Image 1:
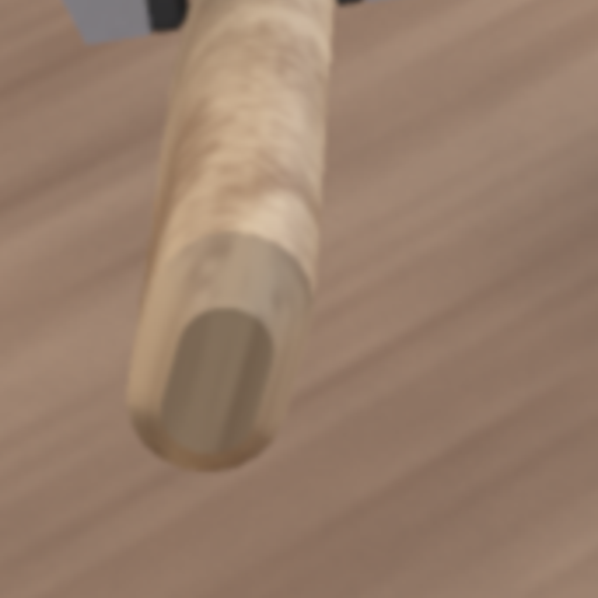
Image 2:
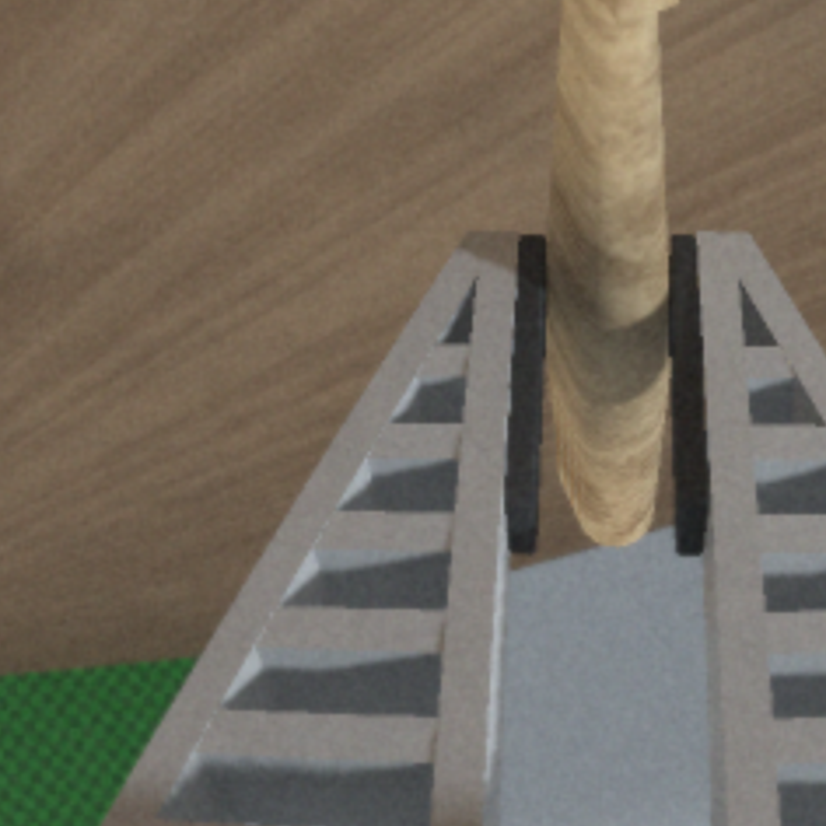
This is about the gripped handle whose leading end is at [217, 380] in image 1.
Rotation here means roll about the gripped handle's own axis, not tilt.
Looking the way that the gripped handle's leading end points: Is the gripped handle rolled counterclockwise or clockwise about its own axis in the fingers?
Counterclockwise
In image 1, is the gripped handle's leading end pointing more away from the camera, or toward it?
Toward
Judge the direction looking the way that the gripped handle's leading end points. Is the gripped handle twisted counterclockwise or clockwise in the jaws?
Counterclockwise
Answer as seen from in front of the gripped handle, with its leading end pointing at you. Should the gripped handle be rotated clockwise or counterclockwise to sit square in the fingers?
Counterclockwise
